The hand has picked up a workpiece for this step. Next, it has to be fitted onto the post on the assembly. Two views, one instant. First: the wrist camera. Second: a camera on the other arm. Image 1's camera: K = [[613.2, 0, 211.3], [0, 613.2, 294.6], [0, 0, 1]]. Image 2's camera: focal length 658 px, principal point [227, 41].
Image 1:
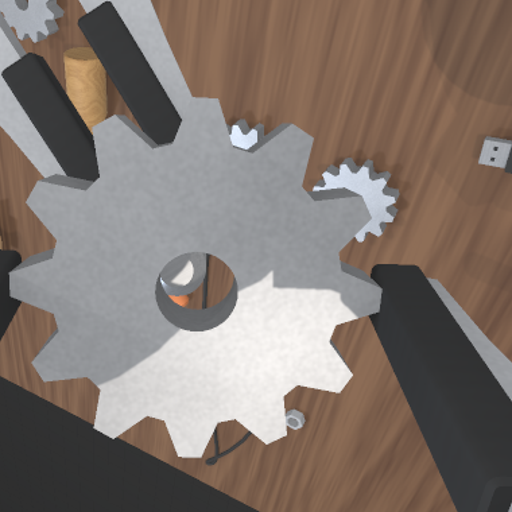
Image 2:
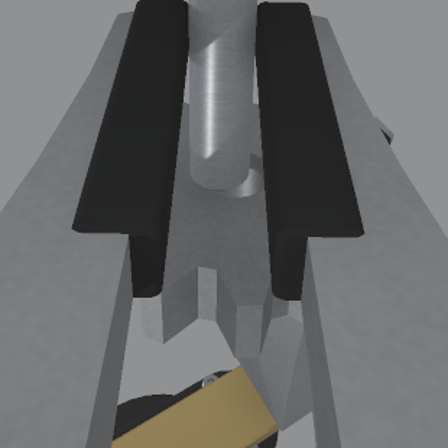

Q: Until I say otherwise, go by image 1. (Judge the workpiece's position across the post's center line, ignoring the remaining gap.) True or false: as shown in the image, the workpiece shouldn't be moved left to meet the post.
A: False

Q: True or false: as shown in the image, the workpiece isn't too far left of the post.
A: True

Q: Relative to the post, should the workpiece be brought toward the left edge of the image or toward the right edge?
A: It should be brought toward the left edge.
